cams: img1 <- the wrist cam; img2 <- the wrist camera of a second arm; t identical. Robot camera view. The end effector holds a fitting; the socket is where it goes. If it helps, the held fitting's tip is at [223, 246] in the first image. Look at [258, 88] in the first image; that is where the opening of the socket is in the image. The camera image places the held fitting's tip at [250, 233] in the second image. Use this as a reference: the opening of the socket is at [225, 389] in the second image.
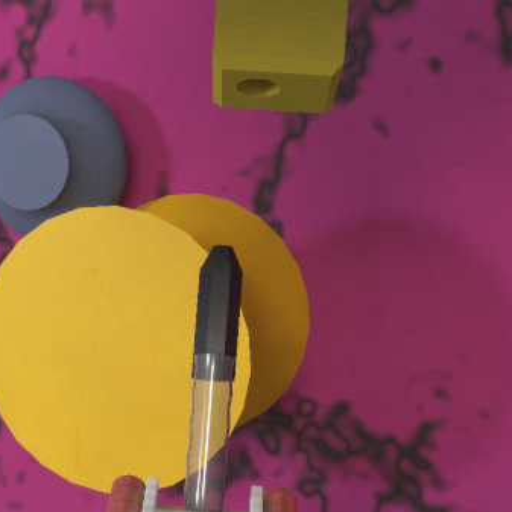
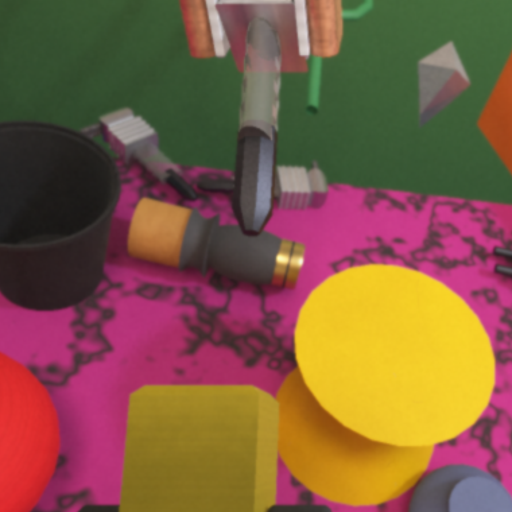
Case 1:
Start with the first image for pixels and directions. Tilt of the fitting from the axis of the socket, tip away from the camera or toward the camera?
Toward
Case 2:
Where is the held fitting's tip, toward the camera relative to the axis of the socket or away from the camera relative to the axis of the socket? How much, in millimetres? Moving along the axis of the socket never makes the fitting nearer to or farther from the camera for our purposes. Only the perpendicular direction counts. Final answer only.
Toward, 2.4 mm
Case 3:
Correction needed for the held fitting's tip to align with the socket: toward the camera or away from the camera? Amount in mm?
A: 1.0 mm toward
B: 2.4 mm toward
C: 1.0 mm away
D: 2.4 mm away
D
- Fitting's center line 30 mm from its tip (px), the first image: [206, 460]
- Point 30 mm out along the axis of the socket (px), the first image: [243, 291]
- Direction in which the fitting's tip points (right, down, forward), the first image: [0.08, -1.00, 0.03]
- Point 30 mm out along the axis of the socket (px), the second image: [235, 206]
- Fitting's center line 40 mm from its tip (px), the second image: [265, 26]
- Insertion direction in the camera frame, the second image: [0.00, 0.97, -0.23]
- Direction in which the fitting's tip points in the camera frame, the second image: [0.00, 0.95, -0.30]
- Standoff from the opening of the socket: 24.4 mm
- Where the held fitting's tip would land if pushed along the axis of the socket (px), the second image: [243, 387]
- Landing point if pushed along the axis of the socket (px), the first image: [236, 79]
